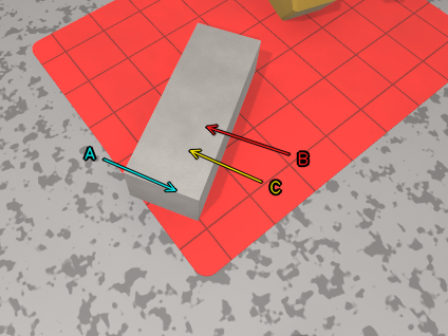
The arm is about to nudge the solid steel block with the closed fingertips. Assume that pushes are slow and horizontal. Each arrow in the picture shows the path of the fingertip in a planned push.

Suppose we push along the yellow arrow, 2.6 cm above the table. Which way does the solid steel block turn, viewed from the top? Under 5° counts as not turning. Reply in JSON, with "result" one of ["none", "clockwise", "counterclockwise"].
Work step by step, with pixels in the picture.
The push goes from (261, 181) to (190, 150).
In the picture, it goes mostly left.
The center of mass is at (197, 115). Projected to the push's height, it's at (198, 111).
The push's line passes below the center of mass.
Pushing left, below the center of mass, turns it clockwise.
Answer: {"result": "clockwise"}
